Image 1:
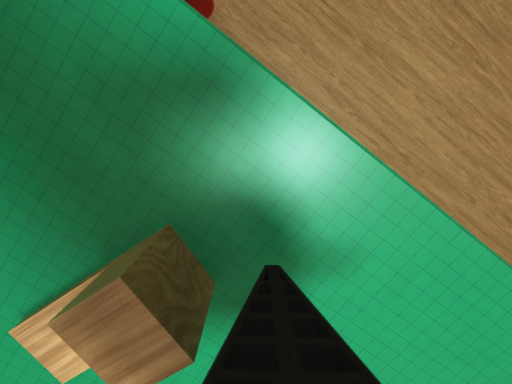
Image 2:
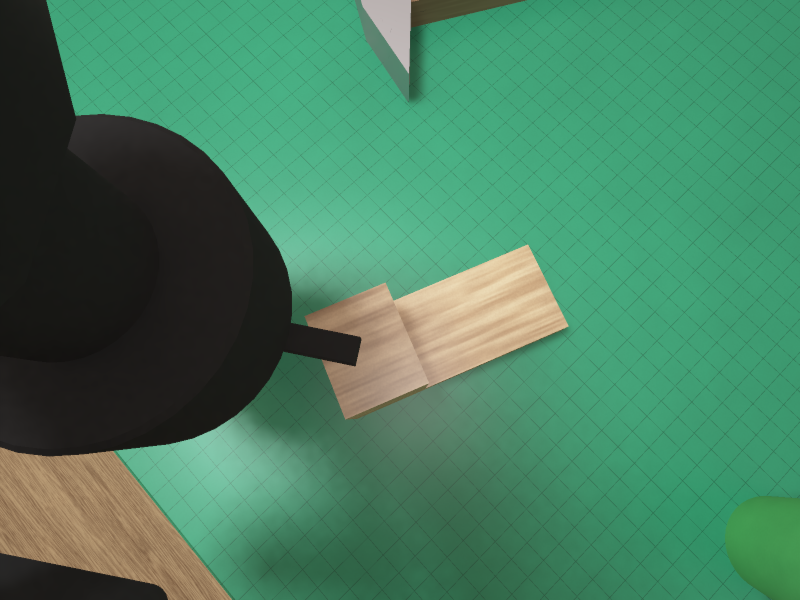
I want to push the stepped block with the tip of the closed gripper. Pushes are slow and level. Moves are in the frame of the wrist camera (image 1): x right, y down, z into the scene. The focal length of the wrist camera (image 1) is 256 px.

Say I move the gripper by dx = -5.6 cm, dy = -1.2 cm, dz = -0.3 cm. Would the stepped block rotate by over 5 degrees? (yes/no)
yes

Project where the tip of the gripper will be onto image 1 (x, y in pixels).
(162, 253)

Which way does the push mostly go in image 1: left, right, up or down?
left

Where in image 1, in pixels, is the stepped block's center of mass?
(127, 307)

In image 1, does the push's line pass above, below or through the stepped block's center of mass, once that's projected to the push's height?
Above it
